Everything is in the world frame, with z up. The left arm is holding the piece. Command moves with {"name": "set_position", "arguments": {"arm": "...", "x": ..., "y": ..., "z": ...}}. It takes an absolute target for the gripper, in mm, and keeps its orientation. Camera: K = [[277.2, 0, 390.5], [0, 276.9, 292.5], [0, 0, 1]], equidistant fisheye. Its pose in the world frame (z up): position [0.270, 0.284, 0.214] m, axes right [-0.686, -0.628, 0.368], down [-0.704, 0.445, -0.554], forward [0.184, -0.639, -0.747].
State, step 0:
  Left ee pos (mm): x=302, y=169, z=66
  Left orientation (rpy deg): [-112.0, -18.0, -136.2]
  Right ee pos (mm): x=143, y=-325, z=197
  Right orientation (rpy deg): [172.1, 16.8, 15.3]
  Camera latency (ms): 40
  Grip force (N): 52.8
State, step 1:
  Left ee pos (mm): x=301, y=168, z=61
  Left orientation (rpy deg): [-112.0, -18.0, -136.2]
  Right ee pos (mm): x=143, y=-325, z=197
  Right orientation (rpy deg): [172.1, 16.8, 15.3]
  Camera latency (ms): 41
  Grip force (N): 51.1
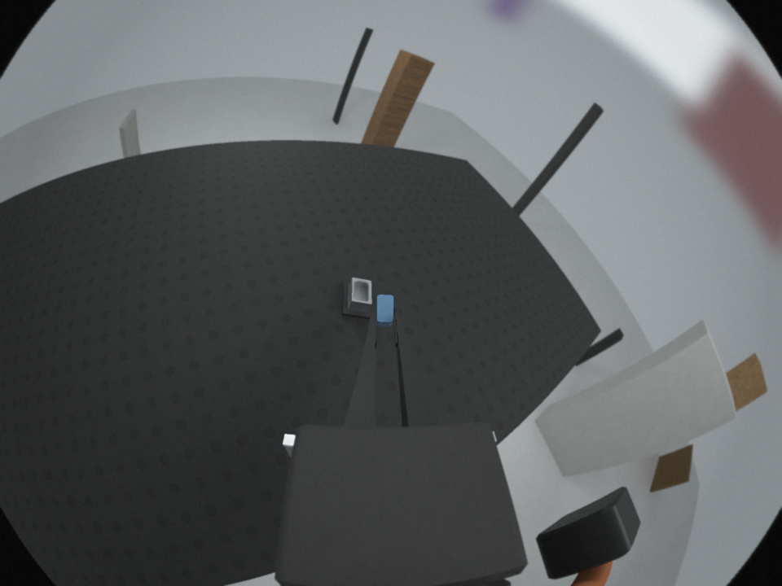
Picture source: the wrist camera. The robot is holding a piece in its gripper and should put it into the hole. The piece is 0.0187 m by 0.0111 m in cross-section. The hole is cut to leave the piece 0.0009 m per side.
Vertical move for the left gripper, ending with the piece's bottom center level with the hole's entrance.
{"name": "set_position", "arguments": {"arm": "left", "x": 301, "y": 168, "z": 35}}
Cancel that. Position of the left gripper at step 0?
x=302, y=169, z=66
